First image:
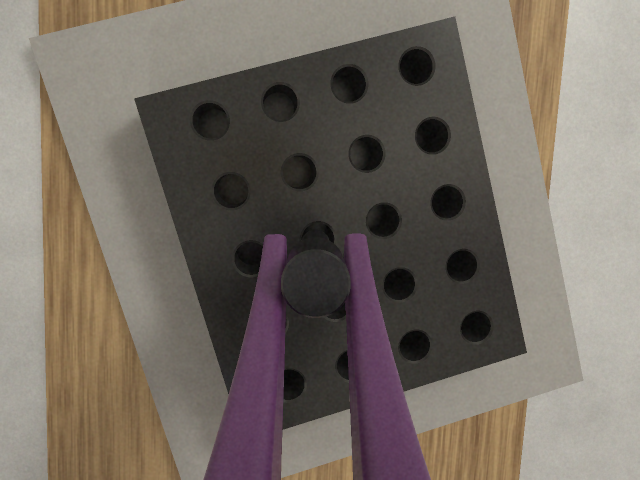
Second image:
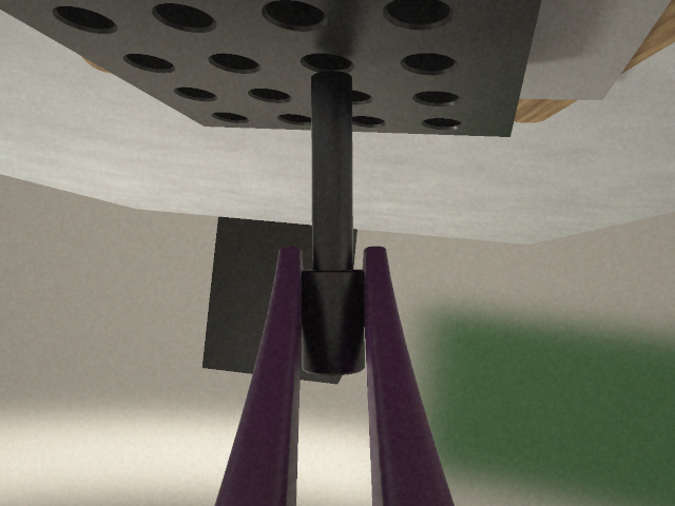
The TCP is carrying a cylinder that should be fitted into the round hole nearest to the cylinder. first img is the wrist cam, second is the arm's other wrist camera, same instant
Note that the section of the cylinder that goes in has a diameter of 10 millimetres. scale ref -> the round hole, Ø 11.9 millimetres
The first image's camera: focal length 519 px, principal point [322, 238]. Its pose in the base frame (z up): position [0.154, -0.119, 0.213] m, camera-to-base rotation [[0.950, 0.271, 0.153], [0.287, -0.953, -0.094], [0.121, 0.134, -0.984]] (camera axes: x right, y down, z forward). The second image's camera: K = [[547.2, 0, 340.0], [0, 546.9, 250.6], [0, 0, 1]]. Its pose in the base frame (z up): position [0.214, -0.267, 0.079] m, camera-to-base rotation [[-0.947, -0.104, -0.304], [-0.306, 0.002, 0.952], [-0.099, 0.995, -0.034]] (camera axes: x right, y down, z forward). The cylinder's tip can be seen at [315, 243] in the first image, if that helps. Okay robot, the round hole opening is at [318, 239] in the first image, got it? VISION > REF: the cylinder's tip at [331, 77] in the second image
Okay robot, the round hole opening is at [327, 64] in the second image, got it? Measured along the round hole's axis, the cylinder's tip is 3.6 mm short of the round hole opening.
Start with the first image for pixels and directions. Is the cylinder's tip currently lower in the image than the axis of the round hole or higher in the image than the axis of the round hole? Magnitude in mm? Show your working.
Tip at [315, 243], round hole at [318, 239]
Gap along the axis ≈ 3.6 mm
Pushed straight in, it lands at [314, 242]
Its miss has a component of 2.5 px down in the image
Scale that way ≈ 2.76 px/mm
Offset = 2.5 / 2.76 = 0.9 mm
Final answer: 0.9 mm lower

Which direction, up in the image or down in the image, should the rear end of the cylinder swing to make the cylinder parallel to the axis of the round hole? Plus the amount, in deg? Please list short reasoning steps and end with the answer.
Tip at [315, 243]
50 mm back along its center line: [315, 267]
If it were straight, that would be at [336, 271]
The difference has a component of 4.1 px up in the image
At about 3.82 px/mm, that's 4.1 / 3.82 = 1.1 mm
Its rear end leans asin(1.1 / 50) = 1° that way, so its tip points down in the image
Final answer: 1° down
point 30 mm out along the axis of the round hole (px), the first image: [329, 253]
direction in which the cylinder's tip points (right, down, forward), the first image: [-0.01, -0.11, 0.99]
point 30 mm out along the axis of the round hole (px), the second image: [315, 184]
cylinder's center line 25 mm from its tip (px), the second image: [332, 179]
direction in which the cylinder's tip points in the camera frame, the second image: [-0.01, -1.00, 0.01]
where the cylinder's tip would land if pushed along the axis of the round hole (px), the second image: [333, 63]

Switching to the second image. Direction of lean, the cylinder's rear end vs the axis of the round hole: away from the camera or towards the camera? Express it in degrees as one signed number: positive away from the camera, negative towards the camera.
1

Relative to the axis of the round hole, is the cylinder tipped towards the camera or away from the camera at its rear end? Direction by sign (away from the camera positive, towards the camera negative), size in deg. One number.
1

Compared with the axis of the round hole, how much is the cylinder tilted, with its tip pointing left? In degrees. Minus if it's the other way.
6

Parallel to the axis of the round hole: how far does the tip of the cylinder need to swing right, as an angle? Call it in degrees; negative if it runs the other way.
6

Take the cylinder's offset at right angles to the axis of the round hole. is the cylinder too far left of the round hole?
no

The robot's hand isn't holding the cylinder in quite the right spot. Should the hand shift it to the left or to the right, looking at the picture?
It should shift it to the left.
